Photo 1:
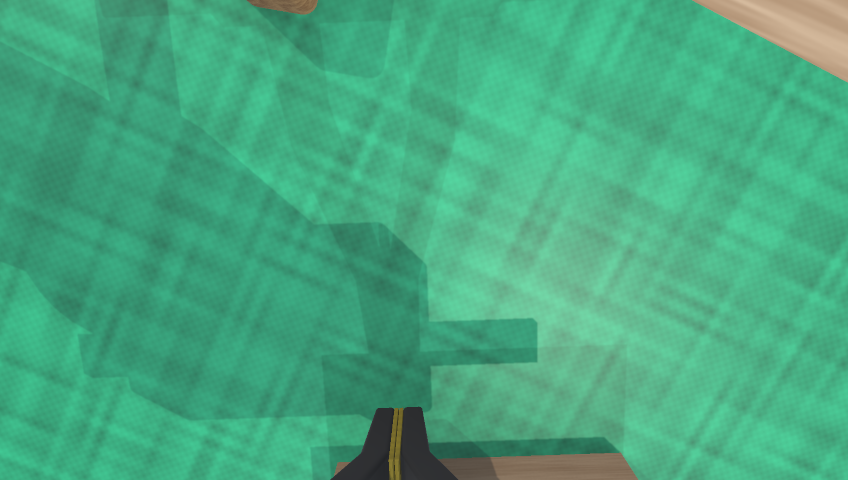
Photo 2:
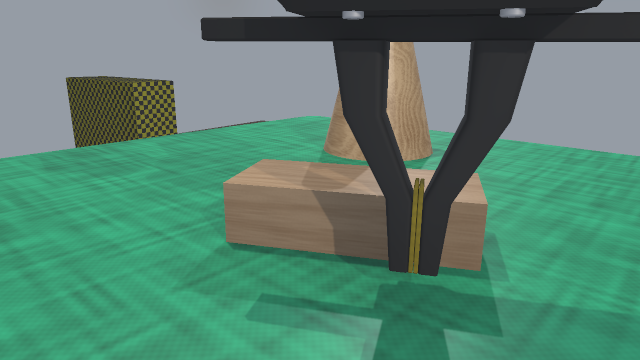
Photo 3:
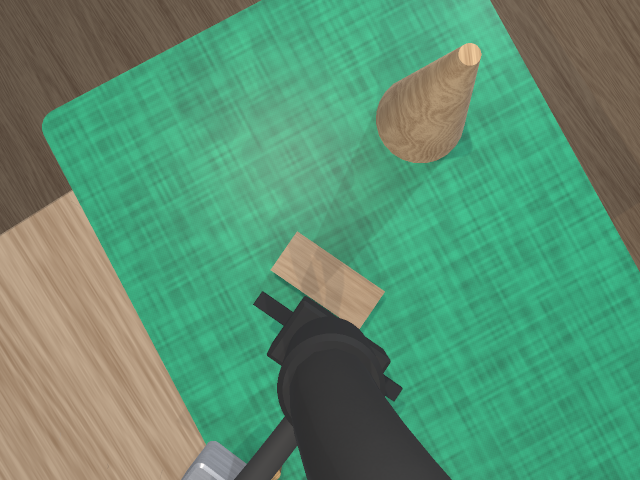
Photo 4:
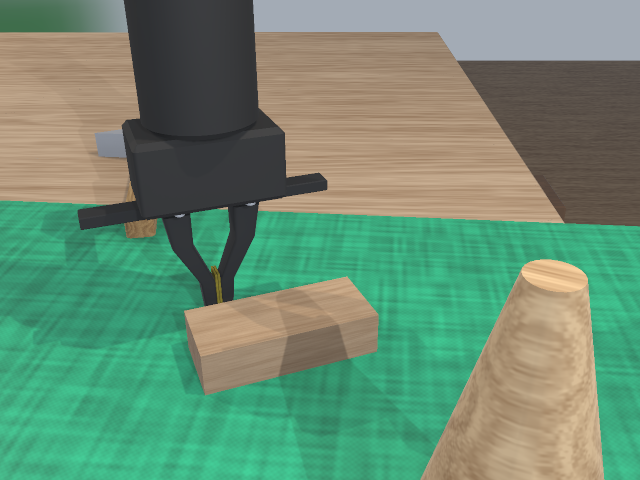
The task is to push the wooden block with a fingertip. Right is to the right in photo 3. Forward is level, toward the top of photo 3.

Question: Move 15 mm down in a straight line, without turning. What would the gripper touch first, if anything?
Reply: The table
